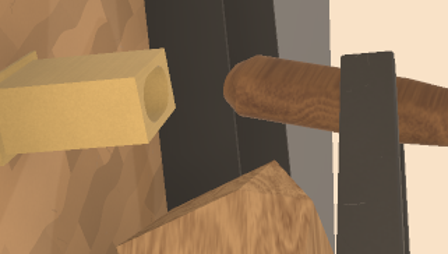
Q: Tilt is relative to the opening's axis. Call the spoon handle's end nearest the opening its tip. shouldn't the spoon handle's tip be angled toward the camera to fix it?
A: yes
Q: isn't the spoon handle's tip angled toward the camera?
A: no
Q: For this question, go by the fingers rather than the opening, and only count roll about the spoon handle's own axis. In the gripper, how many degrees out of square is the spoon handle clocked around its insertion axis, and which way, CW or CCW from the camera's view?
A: 18° CW
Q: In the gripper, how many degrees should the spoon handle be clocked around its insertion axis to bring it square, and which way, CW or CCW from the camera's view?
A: 18° CCW
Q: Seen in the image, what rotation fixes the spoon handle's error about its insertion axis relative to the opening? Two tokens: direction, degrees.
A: clockwise 11
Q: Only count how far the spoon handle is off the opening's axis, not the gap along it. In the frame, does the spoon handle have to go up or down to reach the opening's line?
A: It has to go down in the frame.
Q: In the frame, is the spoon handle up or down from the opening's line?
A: It's up from the line in the frame.
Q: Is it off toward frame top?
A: Yes
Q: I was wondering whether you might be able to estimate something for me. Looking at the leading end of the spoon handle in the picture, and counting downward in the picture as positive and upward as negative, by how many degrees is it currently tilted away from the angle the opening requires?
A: -13°
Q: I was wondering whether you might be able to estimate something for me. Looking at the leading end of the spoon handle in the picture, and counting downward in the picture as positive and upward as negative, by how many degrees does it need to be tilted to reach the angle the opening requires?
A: +13°
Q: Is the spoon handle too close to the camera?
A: Yes.
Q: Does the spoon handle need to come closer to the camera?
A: No.
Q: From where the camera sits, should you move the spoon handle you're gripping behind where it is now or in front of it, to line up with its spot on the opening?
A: Behind
